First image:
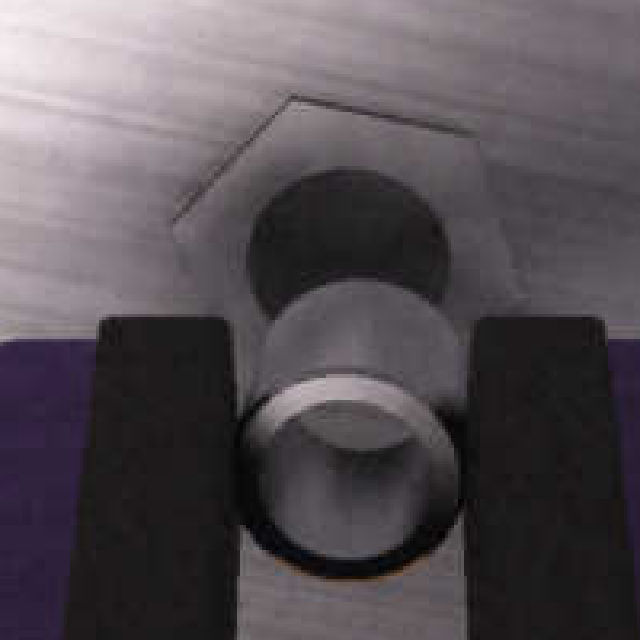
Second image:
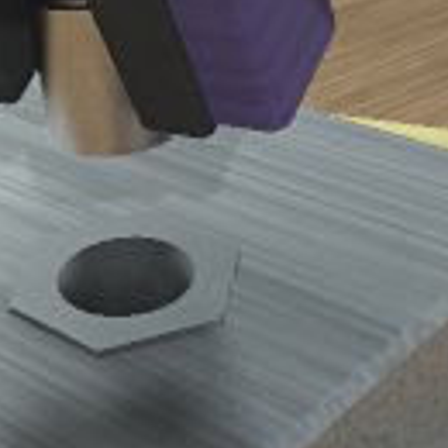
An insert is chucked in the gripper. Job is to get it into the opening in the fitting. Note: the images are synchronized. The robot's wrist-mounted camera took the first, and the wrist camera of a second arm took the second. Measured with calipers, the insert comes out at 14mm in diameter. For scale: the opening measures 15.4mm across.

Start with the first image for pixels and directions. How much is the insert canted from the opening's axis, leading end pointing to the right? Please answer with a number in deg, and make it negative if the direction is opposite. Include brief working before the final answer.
Leading end at [362, 380]
10 mm back along its center line: [352, 441]
If it were straight, that would be at [363, 455]
The difference has a component of 10.6 px to the left
At about 16.35 px/mm, that's 10.6 / 16.35 = 0.6 mm
Its back end leans asin(0.6 / 10) = 3° that way, so its leading end points to the right
=> +3
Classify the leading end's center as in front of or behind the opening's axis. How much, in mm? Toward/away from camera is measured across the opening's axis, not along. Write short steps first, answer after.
The first image: leading end at [362, 380], opening at [348, 263]
The second image: leading end at [115, 130], opening at [125, 275]
Let g be the gap along the axis, d the offset away from the first image's camera, and s the offset to the right in the first image
s ≈ 0.9 mm
In the first image it looks 7.7 mm out along the axis: 0.41 g + 0.91 d - 0.01 s = 7.7
In the second image it looks 15.0 mm out along the axis: 0.82 g - 0.48 d - 0.31 s = 15.0
Solving: g = 18.7 mm, d = 0.1 mm
=> 0.1 mm behind
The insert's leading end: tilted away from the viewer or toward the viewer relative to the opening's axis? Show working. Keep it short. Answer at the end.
Leading end at [362, 380]
10 mm back along its center line: [352, 441]
If it were straight, that would be at [363, 455]
The difference has a component of 14.0 px toward the viewer
At about 14.21 px/mm, that's 14.0 / 14.21 = 1.0 mm
Its back end leans asin(1.0 / 10) = 6° that way, so its leading end points away from the viewer
=> away
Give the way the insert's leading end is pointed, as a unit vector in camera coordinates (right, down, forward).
[0.07, -0.34, 0.94]
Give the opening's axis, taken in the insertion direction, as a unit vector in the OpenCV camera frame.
[0.00, -0.44, 0.90]
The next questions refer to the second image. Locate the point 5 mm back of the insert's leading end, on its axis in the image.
[109, 85]
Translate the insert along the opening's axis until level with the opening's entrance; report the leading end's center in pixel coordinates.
[132, 277]
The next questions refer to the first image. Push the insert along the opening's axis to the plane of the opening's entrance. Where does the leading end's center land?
[361, 264]
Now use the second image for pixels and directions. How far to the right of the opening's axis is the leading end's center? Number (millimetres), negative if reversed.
+0.8
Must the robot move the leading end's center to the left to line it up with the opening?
yes
